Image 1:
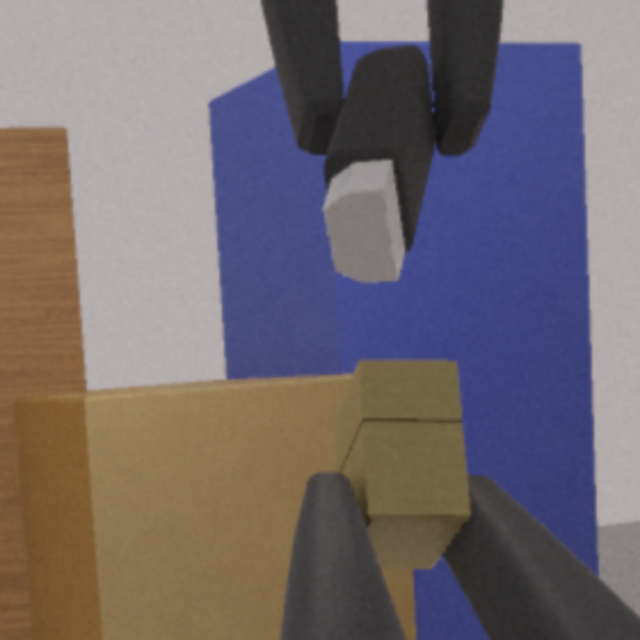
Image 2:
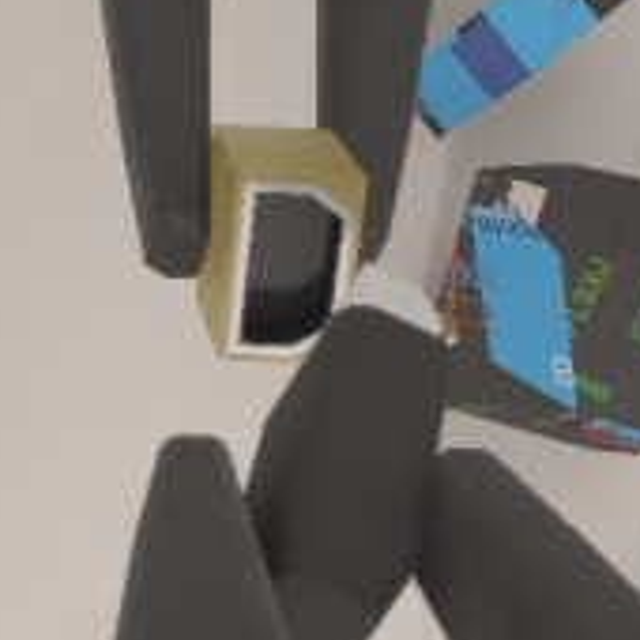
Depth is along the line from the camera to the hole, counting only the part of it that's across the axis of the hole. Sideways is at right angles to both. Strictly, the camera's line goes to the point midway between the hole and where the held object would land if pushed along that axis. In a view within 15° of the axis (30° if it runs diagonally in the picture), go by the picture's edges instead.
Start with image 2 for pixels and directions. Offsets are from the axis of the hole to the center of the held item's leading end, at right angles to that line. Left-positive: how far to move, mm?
3.3 mm
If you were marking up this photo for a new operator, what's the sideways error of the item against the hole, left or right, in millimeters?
Right, 3.3 mm
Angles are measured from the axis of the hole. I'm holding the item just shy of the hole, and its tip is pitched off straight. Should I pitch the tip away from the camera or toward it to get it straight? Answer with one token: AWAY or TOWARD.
AWAY
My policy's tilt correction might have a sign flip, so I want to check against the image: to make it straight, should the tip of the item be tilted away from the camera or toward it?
The tip should be tilted away from the camera.
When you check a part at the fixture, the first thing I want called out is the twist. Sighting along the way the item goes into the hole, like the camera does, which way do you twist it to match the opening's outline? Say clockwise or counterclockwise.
counterclockwise
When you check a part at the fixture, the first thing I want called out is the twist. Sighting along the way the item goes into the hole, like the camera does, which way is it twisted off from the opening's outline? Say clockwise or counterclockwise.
clockwise
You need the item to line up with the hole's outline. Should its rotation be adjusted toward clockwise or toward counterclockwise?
It should be adjusted toward counterclockwise.
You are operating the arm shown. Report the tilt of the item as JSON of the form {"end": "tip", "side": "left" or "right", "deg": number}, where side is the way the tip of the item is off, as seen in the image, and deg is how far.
{"end": "tip", "side": "right", "deg": 24}
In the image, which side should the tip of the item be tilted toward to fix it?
Left
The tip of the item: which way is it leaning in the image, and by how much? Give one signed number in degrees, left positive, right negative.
-24°
